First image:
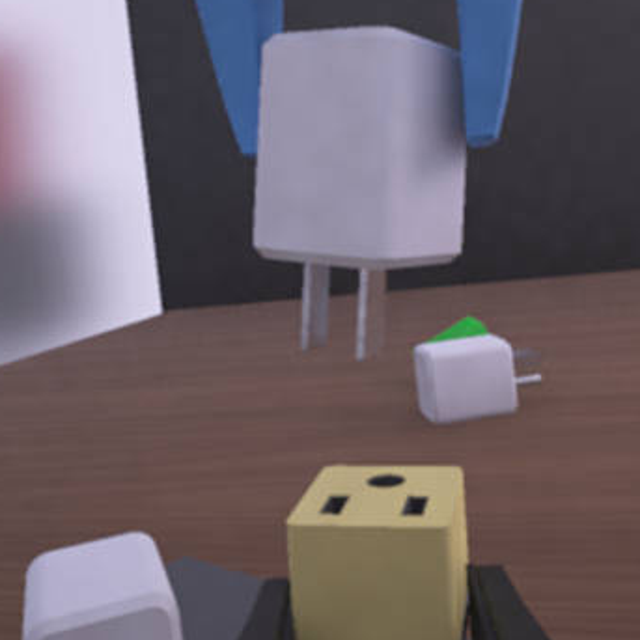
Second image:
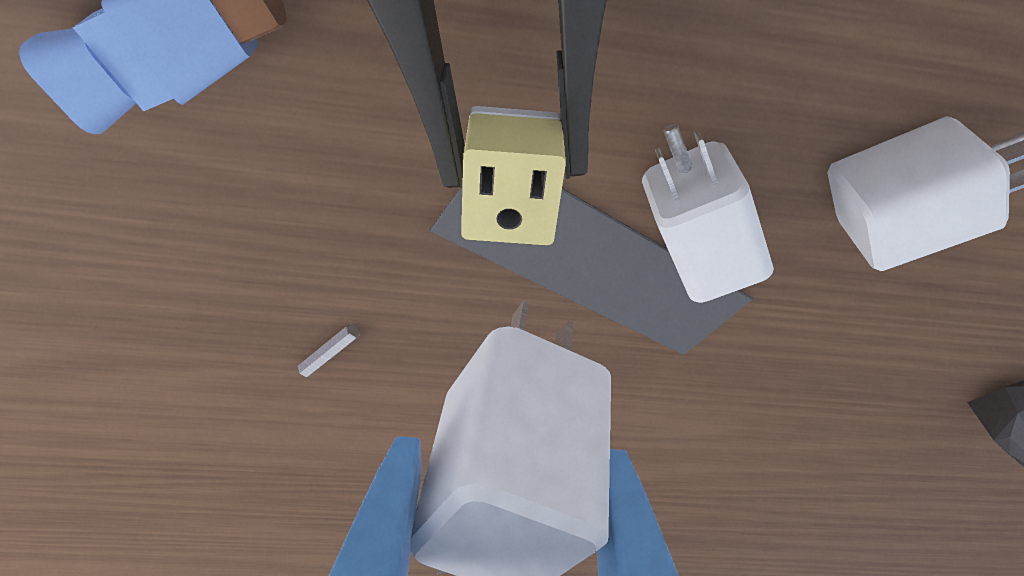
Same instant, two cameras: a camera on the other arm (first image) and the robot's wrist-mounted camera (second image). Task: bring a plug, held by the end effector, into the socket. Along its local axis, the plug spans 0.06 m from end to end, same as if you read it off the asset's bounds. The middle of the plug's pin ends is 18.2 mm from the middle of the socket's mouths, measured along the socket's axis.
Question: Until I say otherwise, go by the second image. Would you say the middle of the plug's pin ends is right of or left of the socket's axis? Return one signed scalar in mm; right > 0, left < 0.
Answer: 6

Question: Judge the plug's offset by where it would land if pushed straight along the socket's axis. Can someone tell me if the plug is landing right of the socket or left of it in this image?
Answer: It's landing right of it.

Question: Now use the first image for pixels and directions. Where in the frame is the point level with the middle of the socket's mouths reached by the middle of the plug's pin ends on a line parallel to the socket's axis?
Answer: (361,443)

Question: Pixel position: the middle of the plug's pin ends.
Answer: (355,349)

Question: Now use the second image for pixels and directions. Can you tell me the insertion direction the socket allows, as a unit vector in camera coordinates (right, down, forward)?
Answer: [0.02, -0.67, 0.74]

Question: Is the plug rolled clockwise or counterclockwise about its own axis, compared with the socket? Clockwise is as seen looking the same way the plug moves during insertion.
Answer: Clockwise

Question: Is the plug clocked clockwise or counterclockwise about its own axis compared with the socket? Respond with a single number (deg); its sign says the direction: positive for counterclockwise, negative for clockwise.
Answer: -22

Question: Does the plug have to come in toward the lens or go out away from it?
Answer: in

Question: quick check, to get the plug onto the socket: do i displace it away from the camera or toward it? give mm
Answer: toward the camera, 28 mm

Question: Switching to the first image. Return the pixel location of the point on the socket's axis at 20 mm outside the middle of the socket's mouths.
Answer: (372,369)

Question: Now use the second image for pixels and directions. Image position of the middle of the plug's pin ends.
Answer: (533,329)

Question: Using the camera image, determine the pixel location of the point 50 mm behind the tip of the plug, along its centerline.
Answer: (507,507)

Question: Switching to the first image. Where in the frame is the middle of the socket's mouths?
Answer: (380,493)

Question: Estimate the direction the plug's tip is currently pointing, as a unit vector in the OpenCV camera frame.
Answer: [-0.05, 1.00, 0.01]

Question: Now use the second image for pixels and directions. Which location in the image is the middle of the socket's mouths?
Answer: (511,200)

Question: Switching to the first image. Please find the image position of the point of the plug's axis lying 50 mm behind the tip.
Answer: (367,93)

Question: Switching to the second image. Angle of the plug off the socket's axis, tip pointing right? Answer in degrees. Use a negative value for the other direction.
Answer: 6

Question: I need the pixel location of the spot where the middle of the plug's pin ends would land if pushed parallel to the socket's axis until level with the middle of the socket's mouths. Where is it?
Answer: (533,283)

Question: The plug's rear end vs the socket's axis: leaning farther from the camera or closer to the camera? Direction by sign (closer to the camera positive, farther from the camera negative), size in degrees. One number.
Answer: 0

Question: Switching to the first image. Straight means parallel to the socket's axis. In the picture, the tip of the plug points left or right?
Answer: left

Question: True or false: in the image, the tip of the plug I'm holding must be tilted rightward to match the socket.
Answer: True

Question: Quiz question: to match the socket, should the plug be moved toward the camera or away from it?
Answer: Toward it

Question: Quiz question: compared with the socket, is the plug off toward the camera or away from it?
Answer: Away from it

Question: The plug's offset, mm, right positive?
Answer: -3 mm
